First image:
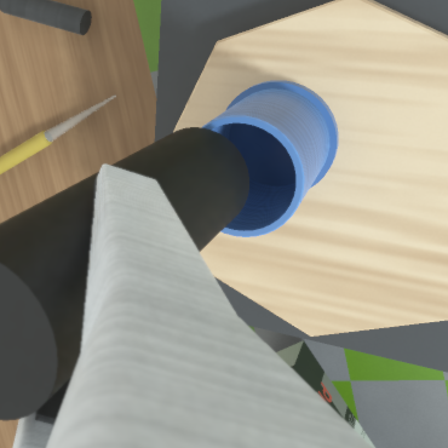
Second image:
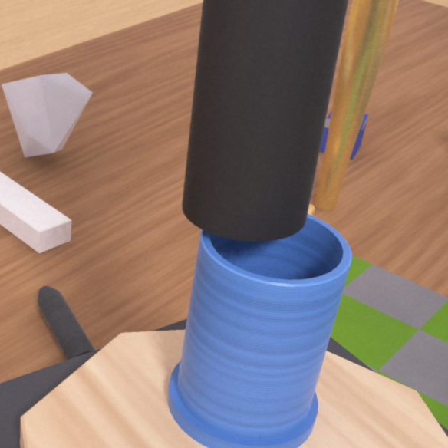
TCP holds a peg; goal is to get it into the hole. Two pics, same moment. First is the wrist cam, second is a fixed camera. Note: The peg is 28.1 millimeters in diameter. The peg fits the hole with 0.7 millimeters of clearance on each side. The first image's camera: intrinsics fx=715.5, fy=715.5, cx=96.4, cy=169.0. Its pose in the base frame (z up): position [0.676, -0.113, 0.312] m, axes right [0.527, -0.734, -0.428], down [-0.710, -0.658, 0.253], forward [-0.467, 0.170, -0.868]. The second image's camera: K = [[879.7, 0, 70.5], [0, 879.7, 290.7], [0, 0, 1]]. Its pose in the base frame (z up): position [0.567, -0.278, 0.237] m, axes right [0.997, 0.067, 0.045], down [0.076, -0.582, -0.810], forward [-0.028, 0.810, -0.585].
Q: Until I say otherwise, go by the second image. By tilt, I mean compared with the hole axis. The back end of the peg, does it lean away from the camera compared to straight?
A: Yes

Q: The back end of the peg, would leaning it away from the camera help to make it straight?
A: No

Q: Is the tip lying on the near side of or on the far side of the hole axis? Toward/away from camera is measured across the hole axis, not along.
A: Far side

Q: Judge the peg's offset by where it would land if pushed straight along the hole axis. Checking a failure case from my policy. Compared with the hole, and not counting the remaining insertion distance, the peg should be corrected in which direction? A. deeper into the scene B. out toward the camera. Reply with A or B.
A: B

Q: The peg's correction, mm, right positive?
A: 8.3 mm

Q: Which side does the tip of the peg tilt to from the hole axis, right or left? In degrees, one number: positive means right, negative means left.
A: 2

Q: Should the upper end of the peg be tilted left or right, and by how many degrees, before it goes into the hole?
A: Right, 2 degrees
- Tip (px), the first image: (197, 178)
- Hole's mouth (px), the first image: (239, 177)
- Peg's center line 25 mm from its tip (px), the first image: (160, 205)
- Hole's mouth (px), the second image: (275, 241)
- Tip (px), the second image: (243, 210)
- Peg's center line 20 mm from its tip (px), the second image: (255, 128)
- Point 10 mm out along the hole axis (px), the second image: (284, 202)
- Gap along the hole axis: 2.7 mm
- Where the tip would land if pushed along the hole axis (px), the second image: (241, 220)
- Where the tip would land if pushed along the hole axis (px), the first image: (201, 176)

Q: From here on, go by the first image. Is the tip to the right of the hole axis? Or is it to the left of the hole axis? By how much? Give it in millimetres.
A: 10.4 mm left

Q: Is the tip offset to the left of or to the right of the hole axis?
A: Left
